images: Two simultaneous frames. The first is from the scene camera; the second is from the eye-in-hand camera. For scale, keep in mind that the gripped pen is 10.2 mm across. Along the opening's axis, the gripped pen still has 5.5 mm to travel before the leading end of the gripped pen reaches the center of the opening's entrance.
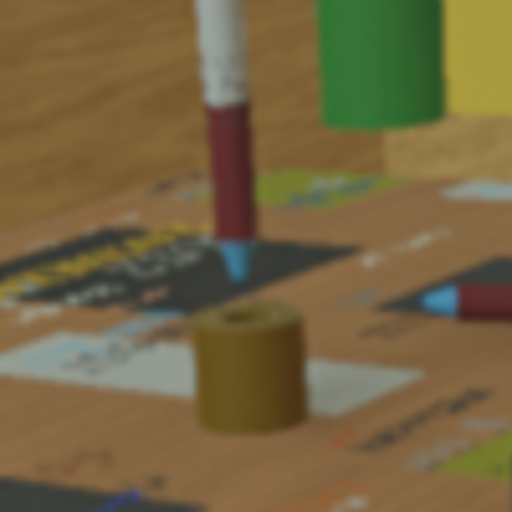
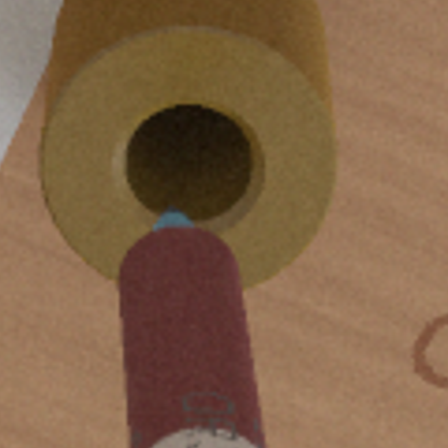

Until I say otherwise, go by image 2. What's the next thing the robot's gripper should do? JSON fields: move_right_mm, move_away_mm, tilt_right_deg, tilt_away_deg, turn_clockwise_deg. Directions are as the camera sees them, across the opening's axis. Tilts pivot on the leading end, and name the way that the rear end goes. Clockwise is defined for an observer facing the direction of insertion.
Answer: {"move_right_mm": 1.5, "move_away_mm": -1.4, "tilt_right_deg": -3, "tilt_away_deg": 0, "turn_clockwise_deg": 0}
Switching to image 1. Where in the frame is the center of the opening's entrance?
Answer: (247, 315)
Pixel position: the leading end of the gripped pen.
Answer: (241, 290)
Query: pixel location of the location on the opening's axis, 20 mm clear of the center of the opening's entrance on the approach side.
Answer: (242, 229)
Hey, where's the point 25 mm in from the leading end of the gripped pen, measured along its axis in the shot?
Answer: (233, 184)
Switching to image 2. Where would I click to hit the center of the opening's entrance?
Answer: (188, 169)
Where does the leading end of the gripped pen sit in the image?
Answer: (171, 211)
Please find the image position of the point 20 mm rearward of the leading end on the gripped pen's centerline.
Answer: (183, 323)
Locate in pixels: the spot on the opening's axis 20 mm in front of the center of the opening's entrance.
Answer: (187, 276)
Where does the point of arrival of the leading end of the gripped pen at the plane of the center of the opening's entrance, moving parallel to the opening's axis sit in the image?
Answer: (172, 183)
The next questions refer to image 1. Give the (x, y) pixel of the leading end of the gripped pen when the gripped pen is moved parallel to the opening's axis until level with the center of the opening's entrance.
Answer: (243, 314)
